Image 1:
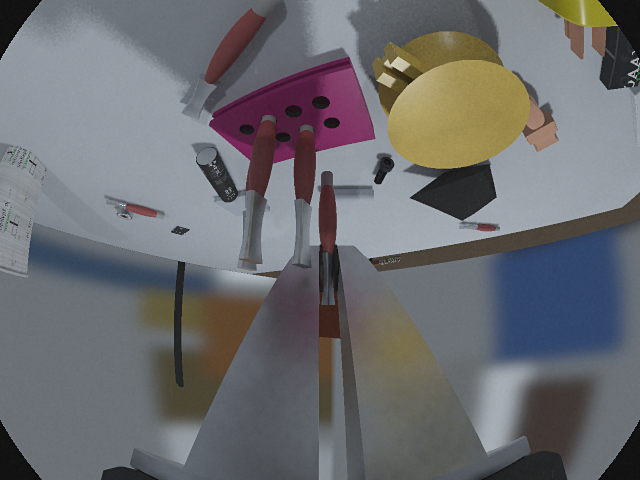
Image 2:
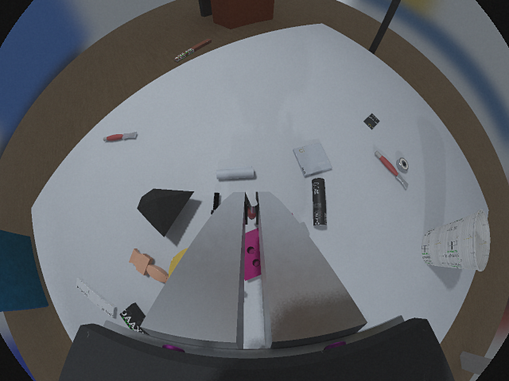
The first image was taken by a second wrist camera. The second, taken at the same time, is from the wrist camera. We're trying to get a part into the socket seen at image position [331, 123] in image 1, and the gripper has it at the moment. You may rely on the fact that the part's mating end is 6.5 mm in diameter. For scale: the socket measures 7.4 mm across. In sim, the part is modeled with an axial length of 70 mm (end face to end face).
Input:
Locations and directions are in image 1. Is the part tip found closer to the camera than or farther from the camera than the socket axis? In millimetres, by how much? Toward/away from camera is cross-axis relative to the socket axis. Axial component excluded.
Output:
farther, 32.1 mm
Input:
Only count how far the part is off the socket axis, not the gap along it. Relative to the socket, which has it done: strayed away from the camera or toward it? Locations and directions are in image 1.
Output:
away
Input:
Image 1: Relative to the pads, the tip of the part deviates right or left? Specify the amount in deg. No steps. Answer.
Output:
0.0°
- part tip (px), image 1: (327, 173)
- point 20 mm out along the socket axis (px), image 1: (333, 156)
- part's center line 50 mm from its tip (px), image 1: (328, 263)
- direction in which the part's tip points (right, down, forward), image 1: [0.00, -0.96, 0.28]
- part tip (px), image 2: (251, 216)
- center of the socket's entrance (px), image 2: (250, 250)
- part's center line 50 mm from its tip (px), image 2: (251, 205)
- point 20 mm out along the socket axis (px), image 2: (250, 251)
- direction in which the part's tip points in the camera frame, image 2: [-0.01, 0.29, 0.96]
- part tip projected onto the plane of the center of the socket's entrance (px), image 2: (251, 217)
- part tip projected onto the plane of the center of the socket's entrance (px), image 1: (326, 162)
